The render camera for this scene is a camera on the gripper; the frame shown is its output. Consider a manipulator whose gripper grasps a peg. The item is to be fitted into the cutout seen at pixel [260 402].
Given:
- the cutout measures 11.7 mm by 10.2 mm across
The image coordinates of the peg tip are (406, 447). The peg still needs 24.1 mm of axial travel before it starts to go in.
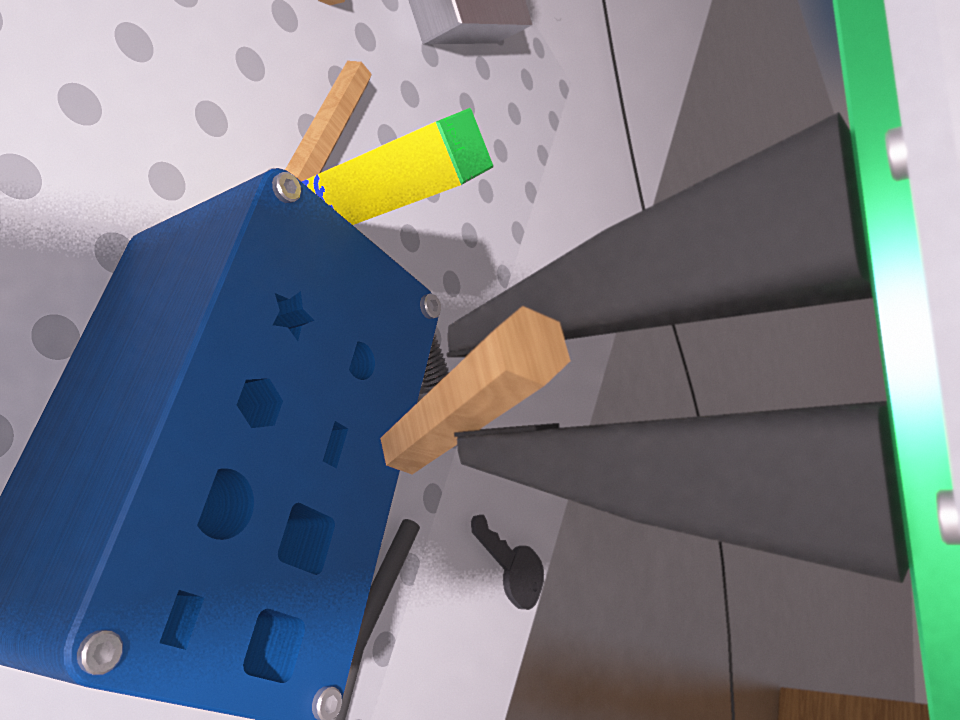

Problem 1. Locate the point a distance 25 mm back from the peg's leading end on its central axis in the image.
(445, 416)

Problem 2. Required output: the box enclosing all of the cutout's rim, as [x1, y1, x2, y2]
[237, 378, 282, 427]

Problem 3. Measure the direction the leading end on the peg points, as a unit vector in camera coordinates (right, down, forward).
[-0.36, 0.33, 0.87]

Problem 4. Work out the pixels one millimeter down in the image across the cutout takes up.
4.8

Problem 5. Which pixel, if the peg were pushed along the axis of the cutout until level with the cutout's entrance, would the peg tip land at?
(329, 455)

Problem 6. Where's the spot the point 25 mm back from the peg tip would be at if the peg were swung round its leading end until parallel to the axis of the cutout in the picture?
(503, 437)

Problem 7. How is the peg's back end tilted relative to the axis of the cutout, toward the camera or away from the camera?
Toward

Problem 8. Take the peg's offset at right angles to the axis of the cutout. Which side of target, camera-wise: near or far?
Far.

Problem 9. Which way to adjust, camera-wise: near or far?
Near.

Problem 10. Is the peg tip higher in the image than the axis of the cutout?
No
